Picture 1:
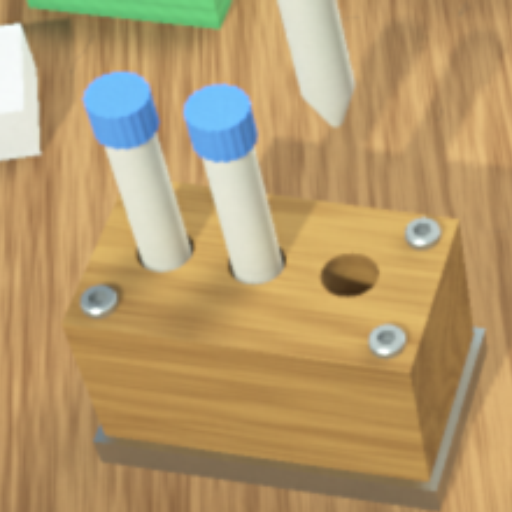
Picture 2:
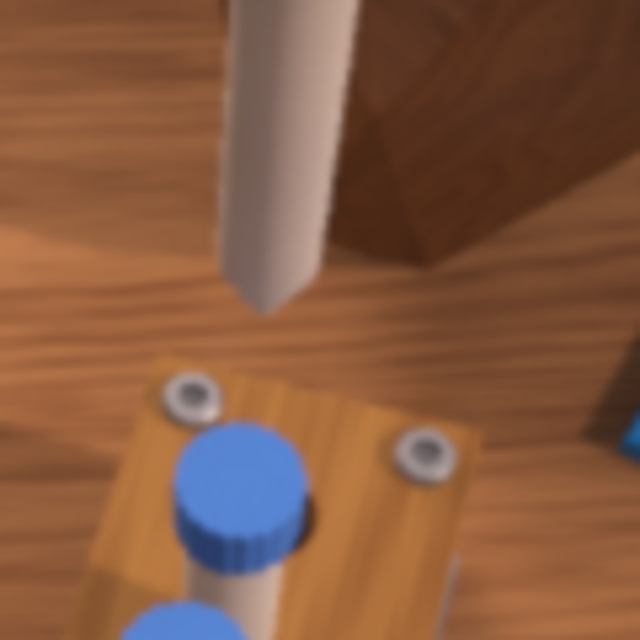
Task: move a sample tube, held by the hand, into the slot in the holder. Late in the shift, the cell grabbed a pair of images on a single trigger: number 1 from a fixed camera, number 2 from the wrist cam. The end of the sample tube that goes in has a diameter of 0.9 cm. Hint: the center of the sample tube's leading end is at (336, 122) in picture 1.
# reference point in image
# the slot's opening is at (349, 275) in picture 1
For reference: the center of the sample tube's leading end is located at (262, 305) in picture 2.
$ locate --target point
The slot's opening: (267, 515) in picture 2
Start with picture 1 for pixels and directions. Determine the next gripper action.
Swing the sample tube's rear end 2° right, pivoting on its lower end. Move the sample tube 3 mm left and 2 mm closer to the camera. Then push it straight in.
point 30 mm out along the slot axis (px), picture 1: (325, 157)
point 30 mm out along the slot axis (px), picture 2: (284, 364)
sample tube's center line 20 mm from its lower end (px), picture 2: (276, 172)
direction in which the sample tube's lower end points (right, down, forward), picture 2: [0.00, 0.43, 0.90]
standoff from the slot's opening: 36 mm
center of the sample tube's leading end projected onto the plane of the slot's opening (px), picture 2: (245, 493)
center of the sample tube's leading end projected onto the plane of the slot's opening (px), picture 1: (364, 264)
